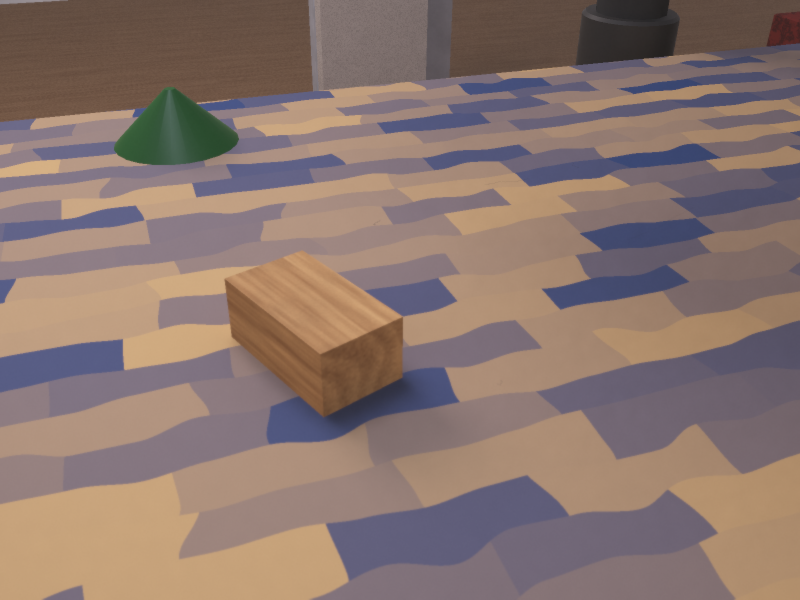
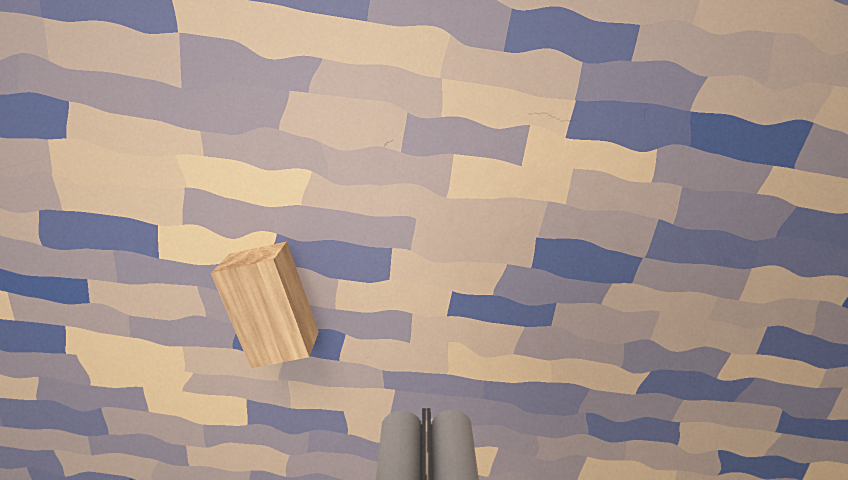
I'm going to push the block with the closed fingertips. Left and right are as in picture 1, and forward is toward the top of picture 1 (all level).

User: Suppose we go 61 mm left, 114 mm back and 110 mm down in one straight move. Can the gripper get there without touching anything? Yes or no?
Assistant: Yes
